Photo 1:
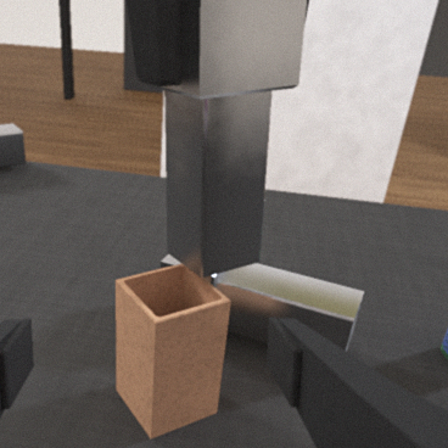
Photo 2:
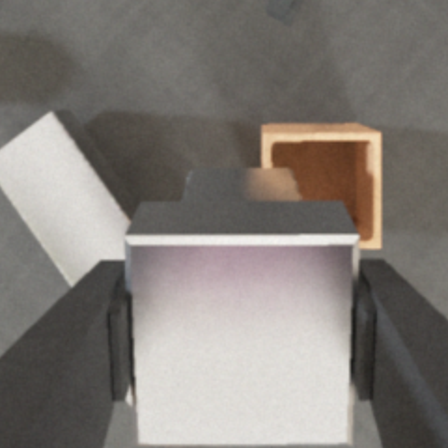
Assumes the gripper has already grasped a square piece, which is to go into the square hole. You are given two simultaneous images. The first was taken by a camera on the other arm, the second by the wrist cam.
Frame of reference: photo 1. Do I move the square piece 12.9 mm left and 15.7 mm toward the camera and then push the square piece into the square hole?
Not yet. Swing the square piece's tail end 4 degrees right and 4 degrees toward the camera, pivoting on its tip. Then make that move, and guide it straight in.

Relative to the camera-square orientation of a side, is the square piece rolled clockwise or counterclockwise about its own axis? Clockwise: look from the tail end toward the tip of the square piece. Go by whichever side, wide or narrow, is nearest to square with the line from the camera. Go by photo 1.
counterclockwise
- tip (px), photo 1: (212, 256)
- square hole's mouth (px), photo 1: (172, 289)
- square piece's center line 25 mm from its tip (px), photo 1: (214, 187)
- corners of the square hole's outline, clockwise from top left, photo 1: (122, 280), (184, 264), (223, 298), (157, 318)
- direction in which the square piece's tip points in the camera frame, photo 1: [0.02, 0.88, 0.47]
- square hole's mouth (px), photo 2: (322, 191)
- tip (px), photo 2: (241, 218)
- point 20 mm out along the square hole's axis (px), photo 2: (329, 202)
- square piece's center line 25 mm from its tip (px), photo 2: (241, 247)
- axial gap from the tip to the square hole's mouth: 5.0 mm
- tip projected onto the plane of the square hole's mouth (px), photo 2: (241, 215)
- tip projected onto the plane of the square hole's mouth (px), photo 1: (211, 269)
